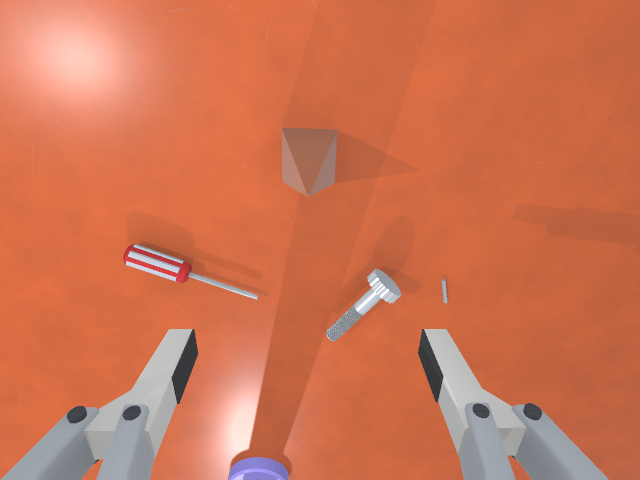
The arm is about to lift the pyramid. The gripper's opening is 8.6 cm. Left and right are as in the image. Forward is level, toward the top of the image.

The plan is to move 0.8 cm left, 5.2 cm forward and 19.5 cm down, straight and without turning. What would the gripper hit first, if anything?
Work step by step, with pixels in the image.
Path of the gripper's tip: (309, 341) to (299, 122)
Height above the table: 23.9 cm to 4.5 cm
Nothing is in the way.
Answer: Nothing

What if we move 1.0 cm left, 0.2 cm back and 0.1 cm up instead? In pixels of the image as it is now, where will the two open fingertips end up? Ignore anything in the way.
(171, 348) and (394, 348)

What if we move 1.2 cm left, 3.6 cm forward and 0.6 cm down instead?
(153, 250) and (394, 251)

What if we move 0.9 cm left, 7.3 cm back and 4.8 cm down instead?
(222, 382) and (368, 381)

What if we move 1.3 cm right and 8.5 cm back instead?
(248, 477) and (425, 475)

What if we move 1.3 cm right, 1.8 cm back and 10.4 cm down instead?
(264, 253) and (394, 254)

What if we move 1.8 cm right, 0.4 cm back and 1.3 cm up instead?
(238, 375) and (477, 374)

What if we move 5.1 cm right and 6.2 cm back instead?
(328, 445) and (513, 443)

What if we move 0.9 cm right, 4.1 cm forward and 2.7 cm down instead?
(223, 215) and (436, 216)
